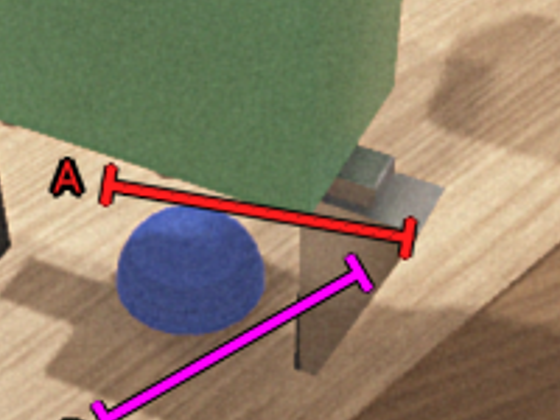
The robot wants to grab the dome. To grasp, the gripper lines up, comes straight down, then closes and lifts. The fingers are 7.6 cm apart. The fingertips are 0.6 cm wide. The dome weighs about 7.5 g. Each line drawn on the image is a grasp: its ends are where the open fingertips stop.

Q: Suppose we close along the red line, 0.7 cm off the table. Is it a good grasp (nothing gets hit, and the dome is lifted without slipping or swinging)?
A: No.
